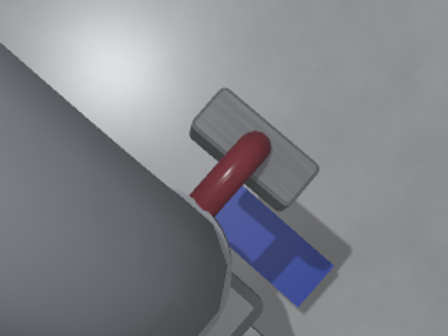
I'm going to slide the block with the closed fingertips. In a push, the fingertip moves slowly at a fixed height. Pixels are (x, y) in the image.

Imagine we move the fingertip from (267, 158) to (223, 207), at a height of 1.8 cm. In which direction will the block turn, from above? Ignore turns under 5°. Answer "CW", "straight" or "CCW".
CCW
